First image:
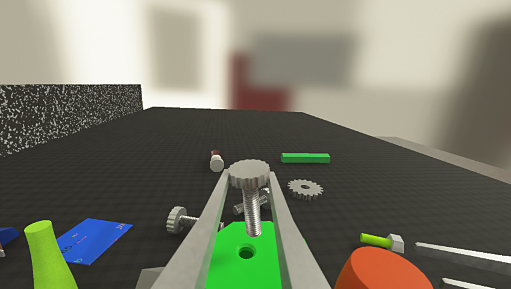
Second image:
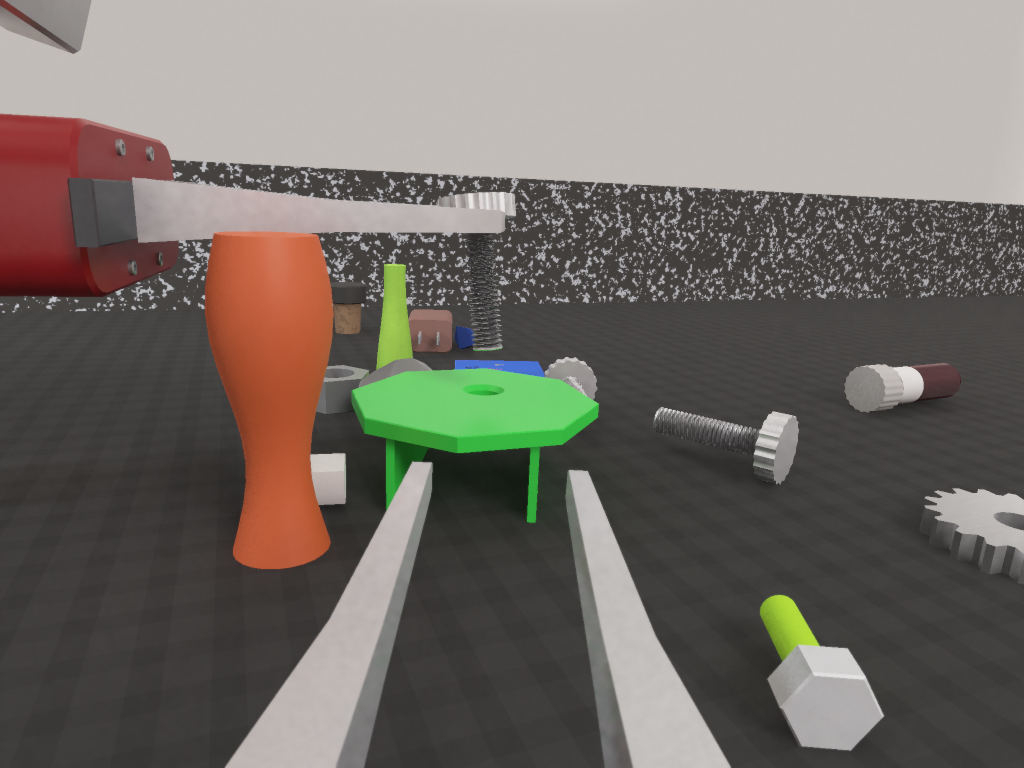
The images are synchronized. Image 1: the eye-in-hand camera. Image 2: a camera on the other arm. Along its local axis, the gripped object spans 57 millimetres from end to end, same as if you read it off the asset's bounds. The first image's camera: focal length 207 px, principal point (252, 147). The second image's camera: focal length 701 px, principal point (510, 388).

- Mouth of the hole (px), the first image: (246, 250)
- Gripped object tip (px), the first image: (253, 232)
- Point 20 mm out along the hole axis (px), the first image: (247, 229)
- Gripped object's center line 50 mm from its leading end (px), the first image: (249, 176)
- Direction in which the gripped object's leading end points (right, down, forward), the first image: [0.06, 0.93, 0.37]
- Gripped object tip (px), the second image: (487, 349)
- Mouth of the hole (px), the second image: (483, 389)
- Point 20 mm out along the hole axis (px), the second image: (484, 340)
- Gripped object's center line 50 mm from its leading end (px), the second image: (477, 216)
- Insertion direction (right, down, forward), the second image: [-0.04, 0.97, 0.26]
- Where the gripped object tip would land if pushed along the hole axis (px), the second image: (486, 393)
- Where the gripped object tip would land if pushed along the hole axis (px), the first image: (252, 250)

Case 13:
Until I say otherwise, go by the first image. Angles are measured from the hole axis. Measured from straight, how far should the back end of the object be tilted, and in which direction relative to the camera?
5°, away from the camera

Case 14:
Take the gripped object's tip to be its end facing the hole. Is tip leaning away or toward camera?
away

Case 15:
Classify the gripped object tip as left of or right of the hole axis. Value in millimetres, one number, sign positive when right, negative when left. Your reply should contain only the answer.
+5.2

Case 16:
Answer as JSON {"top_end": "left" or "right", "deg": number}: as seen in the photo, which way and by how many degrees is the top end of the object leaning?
{"top_end": "left", "deg": 7}

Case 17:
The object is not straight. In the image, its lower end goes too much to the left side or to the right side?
right

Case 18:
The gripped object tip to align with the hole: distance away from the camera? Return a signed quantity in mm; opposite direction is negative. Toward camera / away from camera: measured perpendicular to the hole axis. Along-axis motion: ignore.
-0.4

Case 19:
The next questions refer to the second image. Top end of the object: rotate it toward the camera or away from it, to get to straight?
Toward

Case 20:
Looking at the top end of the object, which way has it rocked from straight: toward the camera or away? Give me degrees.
Away from the camera, 6°
